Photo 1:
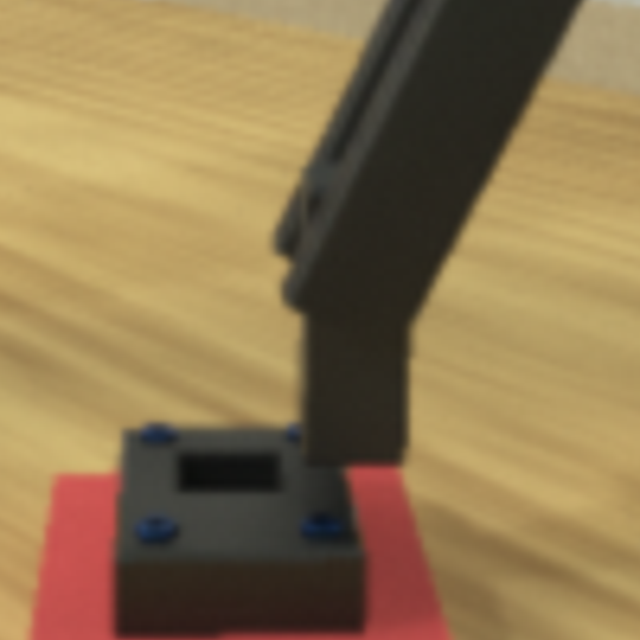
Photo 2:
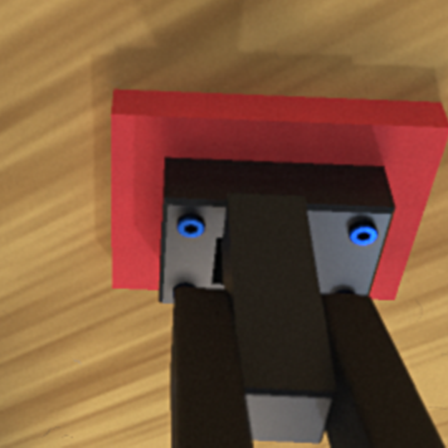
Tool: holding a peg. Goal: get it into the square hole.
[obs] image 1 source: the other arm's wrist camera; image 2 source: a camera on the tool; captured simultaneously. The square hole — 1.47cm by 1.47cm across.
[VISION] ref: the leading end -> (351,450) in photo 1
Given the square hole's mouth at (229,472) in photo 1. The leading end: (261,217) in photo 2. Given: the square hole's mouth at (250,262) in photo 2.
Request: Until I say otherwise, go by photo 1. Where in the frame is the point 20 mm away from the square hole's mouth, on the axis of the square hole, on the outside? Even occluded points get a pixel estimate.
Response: (229,334)

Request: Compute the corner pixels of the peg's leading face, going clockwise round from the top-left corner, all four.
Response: (303,434), (391,432), (401,467), (309,468)

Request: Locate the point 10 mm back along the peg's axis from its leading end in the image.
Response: (352,381)

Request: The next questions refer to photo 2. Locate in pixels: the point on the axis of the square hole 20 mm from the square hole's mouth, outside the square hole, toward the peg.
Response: (257,352)

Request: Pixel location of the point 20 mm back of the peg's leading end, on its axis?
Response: (271,310)

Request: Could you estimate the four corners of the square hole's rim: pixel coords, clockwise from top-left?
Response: (216,236), (292,240), (283,287), (211,284)

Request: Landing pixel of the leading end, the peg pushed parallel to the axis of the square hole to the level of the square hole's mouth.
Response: (260,205)

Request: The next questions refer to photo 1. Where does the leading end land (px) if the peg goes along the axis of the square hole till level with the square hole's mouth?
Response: (350,471)

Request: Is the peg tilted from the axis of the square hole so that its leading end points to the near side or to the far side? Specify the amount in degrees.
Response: 0°

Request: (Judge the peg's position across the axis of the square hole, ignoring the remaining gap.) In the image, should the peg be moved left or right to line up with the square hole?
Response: Left

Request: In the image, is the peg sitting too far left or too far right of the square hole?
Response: Right

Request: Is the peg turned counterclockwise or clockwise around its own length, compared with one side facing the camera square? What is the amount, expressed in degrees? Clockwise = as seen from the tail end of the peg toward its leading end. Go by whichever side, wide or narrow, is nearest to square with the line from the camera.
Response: Unclear from this view: somewhere between 3° clockwise and 27° counterclockwise. A closer look or another angle would help.

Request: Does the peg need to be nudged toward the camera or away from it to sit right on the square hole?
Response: Toward it
